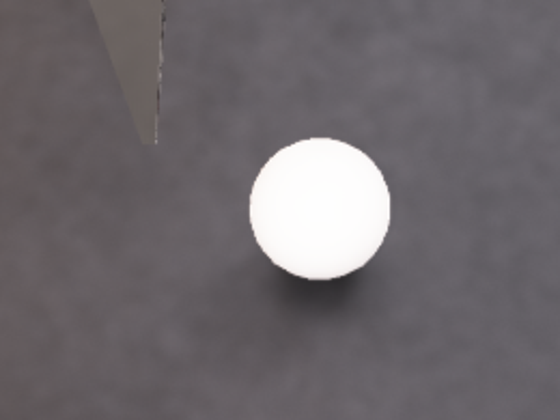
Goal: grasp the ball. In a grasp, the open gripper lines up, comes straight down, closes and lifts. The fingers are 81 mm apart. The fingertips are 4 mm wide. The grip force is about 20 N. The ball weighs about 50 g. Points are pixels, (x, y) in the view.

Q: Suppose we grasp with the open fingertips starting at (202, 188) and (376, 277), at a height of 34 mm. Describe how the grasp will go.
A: It slips out as the fingers close.
